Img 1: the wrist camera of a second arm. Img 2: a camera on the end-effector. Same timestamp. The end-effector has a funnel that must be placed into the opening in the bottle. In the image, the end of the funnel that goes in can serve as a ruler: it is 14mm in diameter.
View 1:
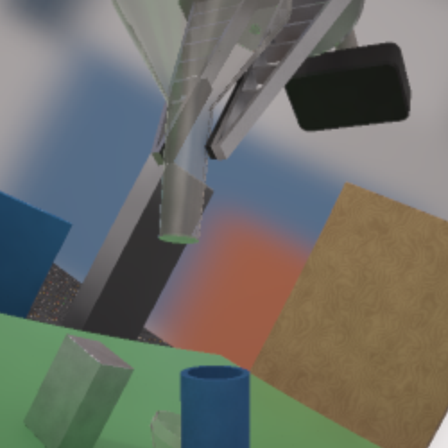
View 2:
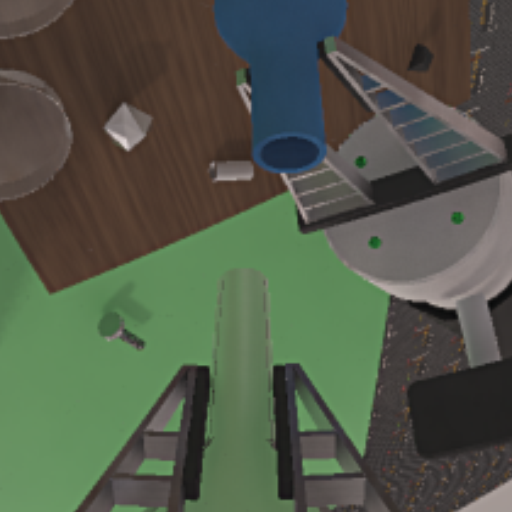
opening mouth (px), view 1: x=215, y=372
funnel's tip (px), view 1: x=178, y=239
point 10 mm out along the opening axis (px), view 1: x=215, y=336
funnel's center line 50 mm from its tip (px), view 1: x=193, y=78
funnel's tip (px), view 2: x=243, y=281
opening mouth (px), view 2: x=289, y=153
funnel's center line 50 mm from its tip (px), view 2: x=239, y=486
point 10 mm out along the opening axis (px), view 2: x=291, y=187
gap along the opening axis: 3.61 cm
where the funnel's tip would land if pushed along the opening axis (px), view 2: x=241, y=152
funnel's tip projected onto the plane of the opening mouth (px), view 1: x=179, y=366

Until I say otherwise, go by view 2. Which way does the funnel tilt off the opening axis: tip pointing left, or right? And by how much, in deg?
right, 1.4 degrees

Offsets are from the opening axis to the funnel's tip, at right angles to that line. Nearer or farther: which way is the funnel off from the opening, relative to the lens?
Nearer

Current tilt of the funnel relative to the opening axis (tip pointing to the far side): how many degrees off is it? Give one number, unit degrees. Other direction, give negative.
10.9

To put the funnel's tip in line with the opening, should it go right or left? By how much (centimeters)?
right, 1.22 cm

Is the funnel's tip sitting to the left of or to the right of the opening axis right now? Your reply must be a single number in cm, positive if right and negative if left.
-1.22

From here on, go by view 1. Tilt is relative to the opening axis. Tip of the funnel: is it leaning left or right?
Left.

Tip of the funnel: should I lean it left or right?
Right.

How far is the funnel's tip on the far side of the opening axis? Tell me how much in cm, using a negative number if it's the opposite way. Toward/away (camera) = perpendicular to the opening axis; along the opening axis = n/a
0.73

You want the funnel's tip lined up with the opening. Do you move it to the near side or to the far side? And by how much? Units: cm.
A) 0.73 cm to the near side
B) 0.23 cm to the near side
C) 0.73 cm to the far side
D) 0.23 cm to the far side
A
